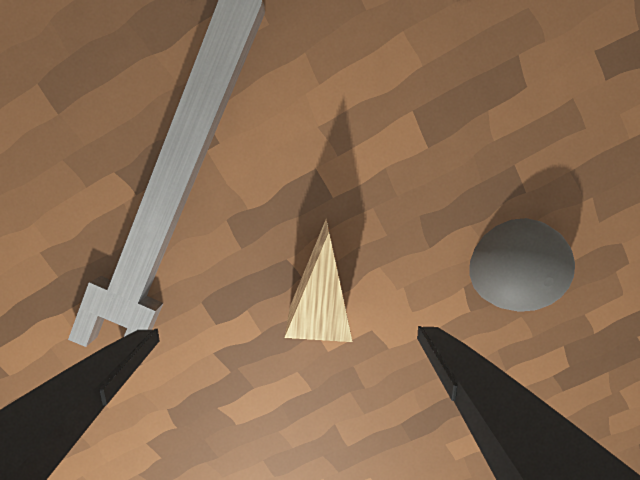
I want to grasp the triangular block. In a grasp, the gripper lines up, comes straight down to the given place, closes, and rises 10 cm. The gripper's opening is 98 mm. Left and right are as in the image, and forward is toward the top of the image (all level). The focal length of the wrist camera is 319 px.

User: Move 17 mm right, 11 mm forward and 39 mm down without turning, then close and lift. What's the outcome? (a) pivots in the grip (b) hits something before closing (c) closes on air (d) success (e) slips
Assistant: d

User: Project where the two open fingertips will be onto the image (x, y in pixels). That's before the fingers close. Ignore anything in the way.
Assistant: (229, 270) and (429, 269)
